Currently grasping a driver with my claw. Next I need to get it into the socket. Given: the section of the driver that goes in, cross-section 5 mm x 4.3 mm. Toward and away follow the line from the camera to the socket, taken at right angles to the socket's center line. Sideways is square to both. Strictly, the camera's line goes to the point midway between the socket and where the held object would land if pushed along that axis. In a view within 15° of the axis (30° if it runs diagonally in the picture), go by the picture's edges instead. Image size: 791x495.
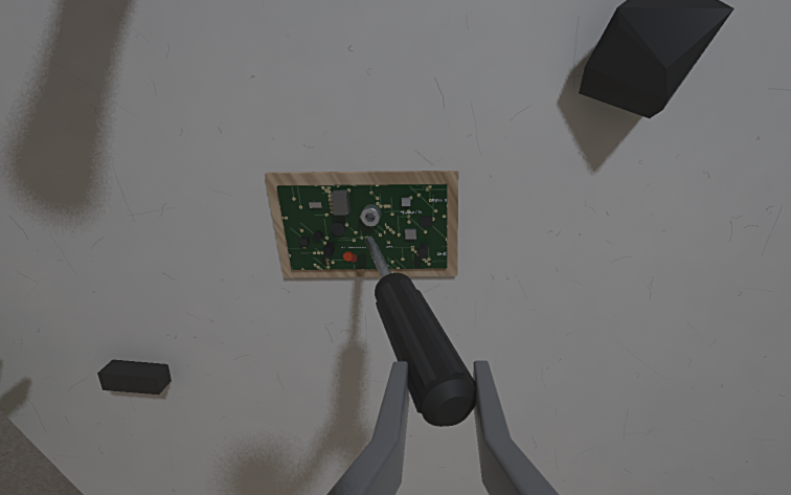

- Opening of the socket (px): [370, 217]
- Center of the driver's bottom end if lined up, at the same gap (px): [368, 221]
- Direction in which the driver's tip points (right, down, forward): [-0.32, -0.43, 0.84]
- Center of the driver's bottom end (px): [369, 240]

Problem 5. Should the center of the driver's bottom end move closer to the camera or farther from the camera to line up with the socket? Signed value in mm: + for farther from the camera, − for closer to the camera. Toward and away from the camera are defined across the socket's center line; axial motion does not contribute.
-9

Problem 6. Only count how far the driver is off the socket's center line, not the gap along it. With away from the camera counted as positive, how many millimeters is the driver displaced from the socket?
9 mm
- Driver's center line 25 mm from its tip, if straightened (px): [361, 259]
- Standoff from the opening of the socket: 7 mm

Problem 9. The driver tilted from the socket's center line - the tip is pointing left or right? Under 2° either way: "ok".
Left

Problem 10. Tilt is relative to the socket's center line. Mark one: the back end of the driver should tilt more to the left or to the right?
left
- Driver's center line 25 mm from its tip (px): [378, 259]
